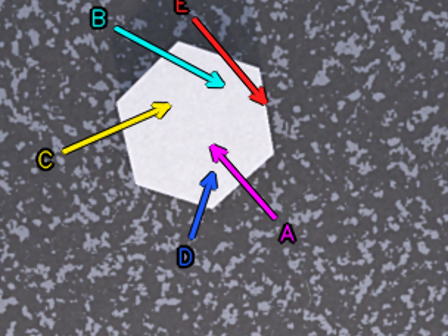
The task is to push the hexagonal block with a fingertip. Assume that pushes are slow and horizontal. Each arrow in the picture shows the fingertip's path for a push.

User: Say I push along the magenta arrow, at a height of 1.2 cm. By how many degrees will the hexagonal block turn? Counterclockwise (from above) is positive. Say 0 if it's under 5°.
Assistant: 0
